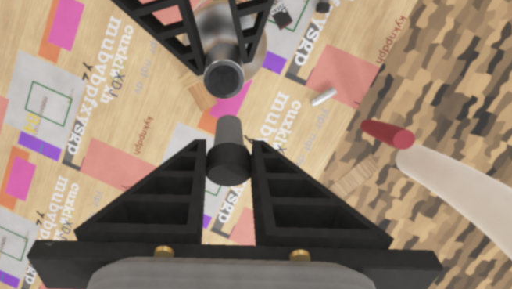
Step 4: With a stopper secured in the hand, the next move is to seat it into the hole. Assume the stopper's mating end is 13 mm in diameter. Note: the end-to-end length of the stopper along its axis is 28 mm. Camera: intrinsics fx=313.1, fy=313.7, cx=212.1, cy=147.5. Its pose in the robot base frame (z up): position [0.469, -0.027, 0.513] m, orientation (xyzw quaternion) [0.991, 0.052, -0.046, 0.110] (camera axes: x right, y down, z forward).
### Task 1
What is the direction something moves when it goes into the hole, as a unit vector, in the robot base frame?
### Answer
[-0.10, 0.34, -0.94]
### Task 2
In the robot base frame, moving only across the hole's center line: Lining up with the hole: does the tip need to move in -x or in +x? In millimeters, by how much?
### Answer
-x, 3 mm
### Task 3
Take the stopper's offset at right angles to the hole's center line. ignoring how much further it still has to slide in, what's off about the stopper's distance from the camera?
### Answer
it's too far
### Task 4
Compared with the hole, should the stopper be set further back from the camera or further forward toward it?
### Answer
Further forward
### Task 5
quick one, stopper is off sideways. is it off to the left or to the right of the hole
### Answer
to the right
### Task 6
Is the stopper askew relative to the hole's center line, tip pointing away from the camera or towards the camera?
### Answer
towards
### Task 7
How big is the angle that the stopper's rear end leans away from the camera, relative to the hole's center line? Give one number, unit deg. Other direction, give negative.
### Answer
19
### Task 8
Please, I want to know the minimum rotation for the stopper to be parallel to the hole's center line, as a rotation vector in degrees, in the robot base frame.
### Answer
[-19, -1, 2]
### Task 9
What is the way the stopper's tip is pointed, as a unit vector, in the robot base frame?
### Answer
[-0.10, 0.63, -0.77]
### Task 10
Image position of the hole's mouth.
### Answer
[223, 80]
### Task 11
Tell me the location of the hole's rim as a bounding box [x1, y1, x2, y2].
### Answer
[208, 64, 239, 94]
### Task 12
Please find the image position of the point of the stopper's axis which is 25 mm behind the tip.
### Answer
[228, 170]
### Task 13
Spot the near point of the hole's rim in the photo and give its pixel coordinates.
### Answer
[223, 64]
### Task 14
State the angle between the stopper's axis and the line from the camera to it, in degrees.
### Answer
48 degrees
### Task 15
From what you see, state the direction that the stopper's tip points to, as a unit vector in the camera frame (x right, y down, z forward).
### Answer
[0.04, -0.79, 0.61]
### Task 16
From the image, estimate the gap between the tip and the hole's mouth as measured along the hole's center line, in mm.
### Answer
7 mm
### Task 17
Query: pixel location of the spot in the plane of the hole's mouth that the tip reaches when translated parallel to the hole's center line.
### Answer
[228, 116]
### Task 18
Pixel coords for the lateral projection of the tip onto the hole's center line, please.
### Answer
[223, 86]
